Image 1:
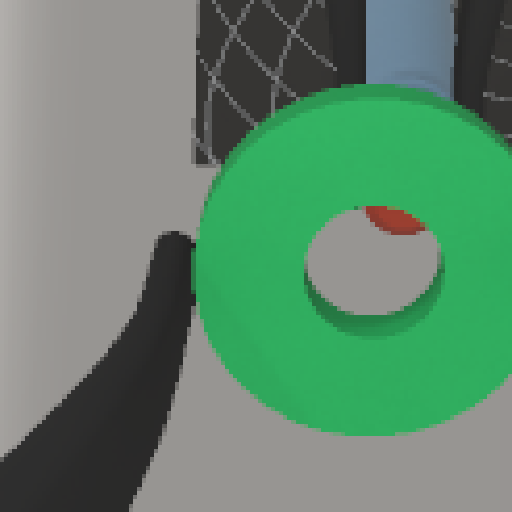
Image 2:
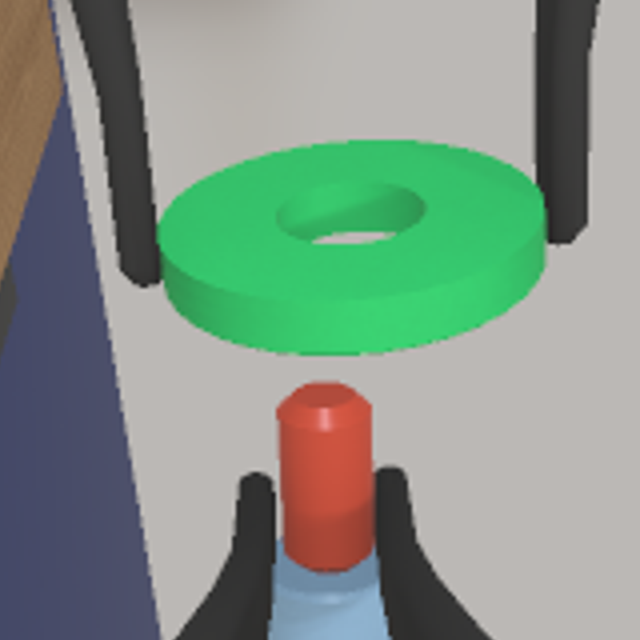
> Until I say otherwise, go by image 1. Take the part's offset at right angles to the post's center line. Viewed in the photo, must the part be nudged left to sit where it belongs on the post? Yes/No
No

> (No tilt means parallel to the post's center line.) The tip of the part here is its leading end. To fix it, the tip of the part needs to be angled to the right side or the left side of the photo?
It needs to be angled to the right side.

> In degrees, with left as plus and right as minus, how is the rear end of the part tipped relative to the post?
-3°

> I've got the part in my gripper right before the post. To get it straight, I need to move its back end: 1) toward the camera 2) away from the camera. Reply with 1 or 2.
2

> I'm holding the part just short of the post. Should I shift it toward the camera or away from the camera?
I should shift it away from the camera.

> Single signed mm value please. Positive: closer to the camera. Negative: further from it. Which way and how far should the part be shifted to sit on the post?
-1.6

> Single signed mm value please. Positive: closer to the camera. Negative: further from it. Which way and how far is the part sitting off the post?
1.6
